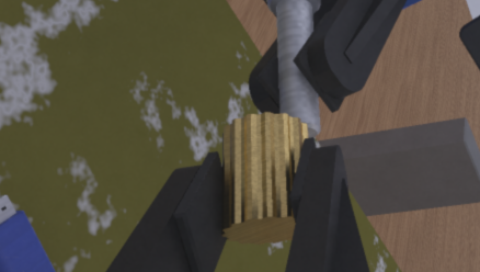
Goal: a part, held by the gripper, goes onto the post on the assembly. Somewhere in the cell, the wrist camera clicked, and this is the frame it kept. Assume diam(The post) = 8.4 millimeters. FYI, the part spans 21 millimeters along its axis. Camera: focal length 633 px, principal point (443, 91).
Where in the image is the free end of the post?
(300, 134)
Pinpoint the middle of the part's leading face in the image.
(266, 131)
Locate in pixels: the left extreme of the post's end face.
(284, 135)
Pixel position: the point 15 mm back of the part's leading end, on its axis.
(267, 200)
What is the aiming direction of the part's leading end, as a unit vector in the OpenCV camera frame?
[-0.15, -0.87, 0.47]
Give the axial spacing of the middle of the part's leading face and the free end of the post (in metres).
0.0012 m
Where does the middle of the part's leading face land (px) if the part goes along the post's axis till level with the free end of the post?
(266, 126)
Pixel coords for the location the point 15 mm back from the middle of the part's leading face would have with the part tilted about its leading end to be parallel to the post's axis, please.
(267, 200)
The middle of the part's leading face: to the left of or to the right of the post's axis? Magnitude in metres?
Left, 0.0070 m
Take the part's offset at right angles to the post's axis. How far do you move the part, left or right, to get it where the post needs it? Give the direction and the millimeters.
7.0 mm right
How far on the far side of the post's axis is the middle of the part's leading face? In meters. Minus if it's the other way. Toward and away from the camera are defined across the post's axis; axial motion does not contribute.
-0.0048
